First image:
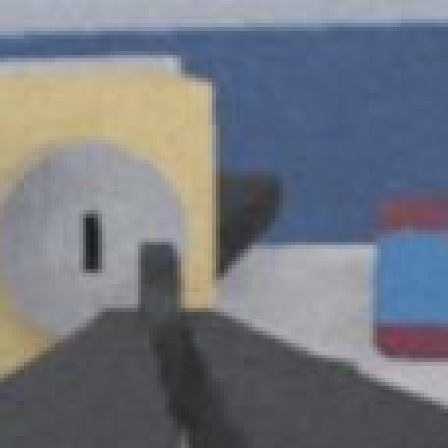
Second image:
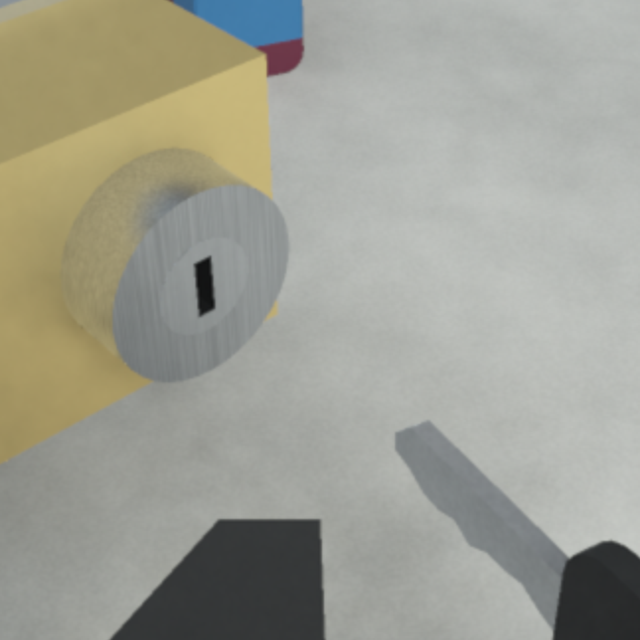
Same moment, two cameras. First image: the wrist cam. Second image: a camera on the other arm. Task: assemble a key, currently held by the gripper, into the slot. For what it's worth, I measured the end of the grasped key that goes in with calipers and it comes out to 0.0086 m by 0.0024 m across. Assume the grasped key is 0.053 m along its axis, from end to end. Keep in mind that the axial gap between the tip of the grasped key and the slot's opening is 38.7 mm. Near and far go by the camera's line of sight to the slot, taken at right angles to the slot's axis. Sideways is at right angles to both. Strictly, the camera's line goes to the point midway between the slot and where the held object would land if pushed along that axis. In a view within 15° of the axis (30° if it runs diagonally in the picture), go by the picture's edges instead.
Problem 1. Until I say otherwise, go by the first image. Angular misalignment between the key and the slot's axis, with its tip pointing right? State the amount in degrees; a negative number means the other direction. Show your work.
Tip at [144, 292]
30 mm back along its center line: [153, 341]
If it were straight, that would be at [199, 346]
The difference has a component of 45.2 px left
At about 9.06 px/mm, that's 45.2 / 9.06 = 5.0 mm
Its back end leans asin(5.0 / 30) = 10° that way, so its tip points right
=> 10

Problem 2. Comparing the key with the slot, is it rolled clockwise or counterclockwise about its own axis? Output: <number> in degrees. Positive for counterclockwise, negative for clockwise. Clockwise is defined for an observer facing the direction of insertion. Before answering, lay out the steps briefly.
Across its tip, its midline runs from [134, 292] to [153, 292]
Matched to the slot, that would run from [134, 293] to [153, 292]
So it's rolled about 2° clockwise
=> -2

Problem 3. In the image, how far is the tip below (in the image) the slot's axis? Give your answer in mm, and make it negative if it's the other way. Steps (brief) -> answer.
Tip at [144, 292], slot at [92, 242]
Gap along the axis ≈ 38.7 mm
Pushed straight in, it lands at [91, 243]
Its miss has a component of 0.2 px down in the image
Scale that way ≈ 6.58 px/mm
Offset = 0.2 / 6.58 = 0.0 mm
=> 0.0

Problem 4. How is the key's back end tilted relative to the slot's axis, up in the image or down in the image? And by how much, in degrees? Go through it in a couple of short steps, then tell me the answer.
Tip at [144, 292]
30 mm back along its center line: [153, 341]
If it were straight, that would be at [199, 346]
The difference has a component of 5.8 px up in the image
At about 8.95 px/mm, that's 5.8 / 8.95 = 0.6 mm
Its back end leans asin(0.6 / 30) = 1° that way, so its tip points down in the image
=> up, 1°
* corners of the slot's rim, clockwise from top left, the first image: [81, 213], [100, 212], [102, 272], [83, 273]
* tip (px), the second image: [403, 437]
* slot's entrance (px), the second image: [204, 286]
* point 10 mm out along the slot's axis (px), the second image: [250, 321]
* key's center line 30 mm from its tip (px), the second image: [571, 607]
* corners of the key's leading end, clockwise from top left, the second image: [395, 432], [412, 425], [412, 441], [394, 449]
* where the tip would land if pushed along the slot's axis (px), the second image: [204, 286]
